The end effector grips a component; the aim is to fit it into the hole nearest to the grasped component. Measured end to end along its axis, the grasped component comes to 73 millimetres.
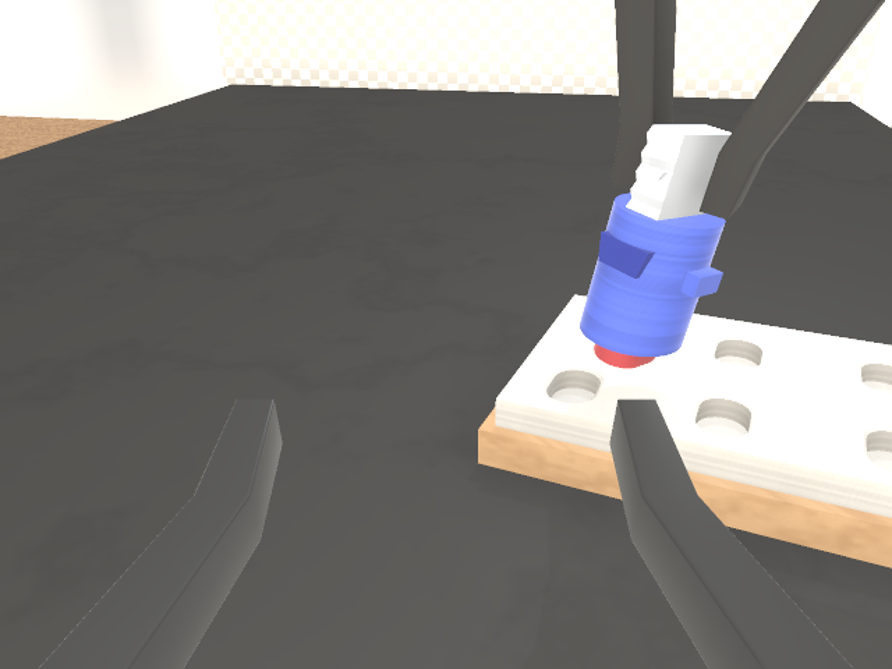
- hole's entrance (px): [574, 384]
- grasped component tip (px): [624, 354]
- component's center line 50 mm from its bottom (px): [671, 206]
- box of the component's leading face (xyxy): [594, 341, 653, 368]
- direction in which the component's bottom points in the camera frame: [-0.17, 0.88, 0.44]
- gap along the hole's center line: 13 mm
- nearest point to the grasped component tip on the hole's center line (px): [576, 350]
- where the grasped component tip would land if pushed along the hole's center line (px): [620, 388]

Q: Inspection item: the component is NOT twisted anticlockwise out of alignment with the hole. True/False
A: True

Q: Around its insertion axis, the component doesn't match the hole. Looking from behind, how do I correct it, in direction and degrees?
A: Counter-clockwise by 25°

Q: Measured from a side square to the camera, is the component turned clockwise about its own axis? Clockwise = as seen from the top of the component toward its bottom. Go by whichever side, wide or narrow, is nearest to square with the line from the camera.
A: yes

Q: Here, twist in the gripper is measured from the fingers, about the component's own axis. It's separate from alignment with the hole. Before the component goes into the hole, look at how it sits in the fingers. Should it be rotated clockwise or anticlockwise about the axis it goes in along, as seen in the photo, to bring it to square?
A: It should be rotated anticlockwise.

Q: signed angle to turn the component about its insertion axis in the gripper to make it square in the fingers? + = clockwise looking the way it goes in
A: -20°

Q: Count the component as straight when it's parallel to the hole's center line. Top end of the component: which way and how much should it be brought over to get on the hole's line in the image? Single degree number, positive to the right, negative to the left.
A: -10°
